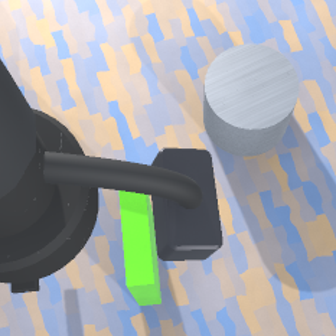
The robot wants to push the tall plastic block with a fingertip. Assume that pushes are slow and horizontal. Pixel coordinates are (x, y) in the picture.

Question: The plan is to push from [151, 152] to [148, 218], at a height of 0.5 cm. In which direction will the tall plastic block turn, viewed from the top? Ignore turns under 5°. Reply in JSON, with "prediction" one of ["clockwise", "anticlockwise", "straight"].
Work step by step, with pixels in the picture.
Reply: In the picture, it goes mostly down.
The center of mass is at [141, 245]. Projected to the push's height, it's at [145, 257].
The push's line passes through the center of mass.
Pushing down, through the center of mass, slides it with almost no turn.
Answer: {"prediction": "straight"}
